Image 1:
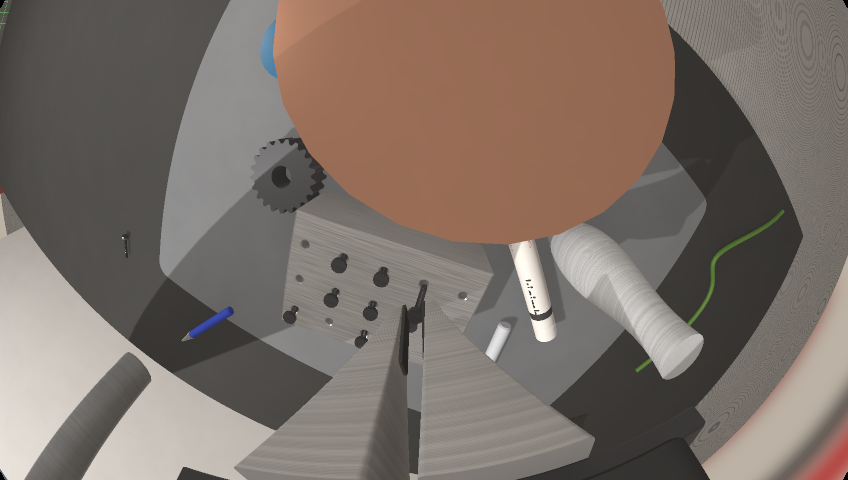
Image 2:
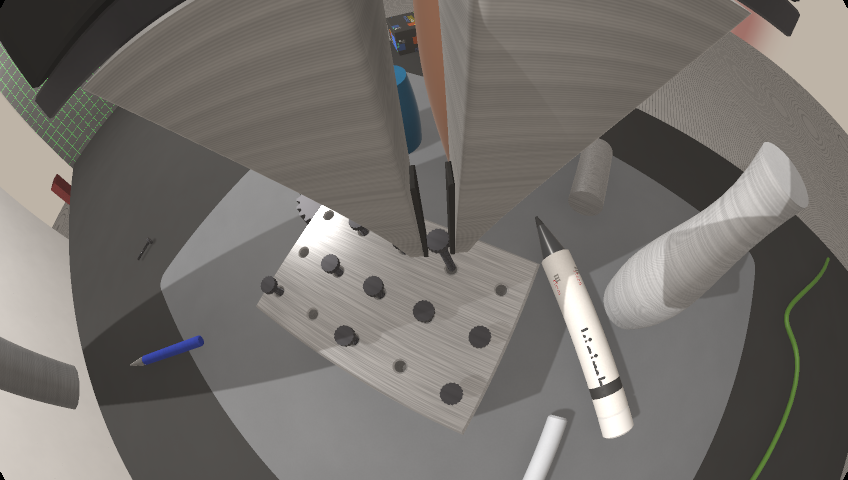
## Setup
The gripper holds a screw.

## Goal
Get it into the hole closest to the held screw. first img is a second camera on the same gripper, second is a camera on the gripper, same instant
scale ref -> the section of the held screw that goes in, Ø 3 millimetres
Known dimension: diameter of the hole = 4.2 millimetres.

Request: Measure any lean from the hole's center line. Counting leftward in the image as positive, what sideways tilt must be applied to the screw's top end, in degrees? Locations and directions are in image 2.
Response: -8°

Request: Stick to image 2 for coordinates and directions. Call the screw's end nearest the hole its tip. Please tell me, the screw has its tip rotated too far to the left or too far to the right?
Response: Too far to the right.
